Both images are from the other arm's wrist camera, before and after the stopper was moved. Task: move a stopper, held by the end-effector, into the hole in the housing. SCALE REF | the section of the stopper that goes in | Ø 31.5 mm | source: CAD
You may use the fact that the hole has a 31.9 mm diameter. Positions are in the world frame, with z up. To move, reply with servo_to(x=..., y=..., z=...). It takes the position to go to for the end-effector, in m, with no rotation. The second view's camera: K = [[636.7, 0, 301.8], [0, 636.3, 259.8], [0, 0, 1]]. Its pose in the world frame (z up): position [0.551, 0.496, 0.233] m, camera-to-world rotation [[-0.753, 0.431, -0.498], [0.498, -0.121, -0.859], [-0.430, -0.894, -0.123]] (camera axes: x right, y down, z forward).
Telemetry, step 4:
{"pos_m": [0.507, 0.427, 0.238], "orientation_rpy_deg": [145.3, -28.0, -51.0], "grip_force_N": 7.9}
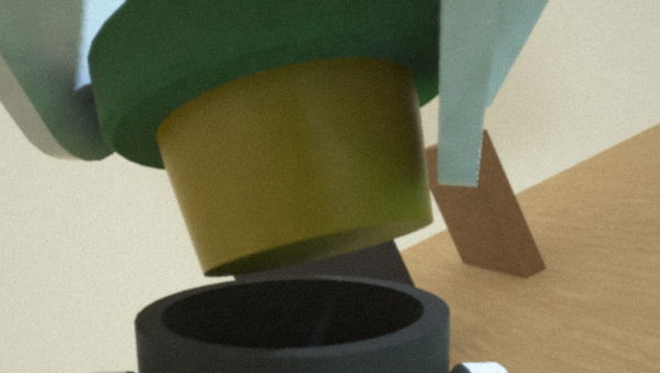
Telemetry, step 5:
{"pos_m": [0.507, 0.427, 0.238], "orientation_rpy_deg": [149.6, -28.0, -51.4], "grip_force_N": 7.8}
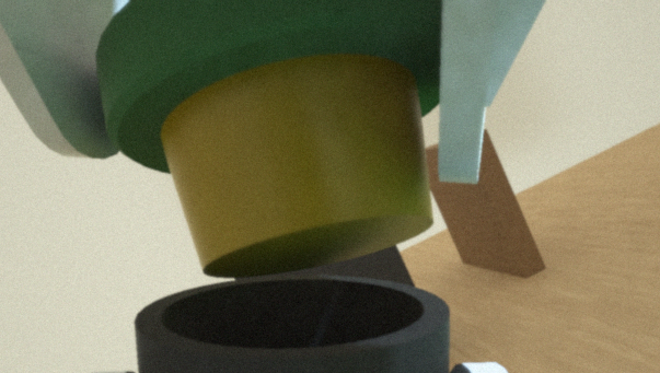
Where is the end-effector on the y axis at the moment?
0.427
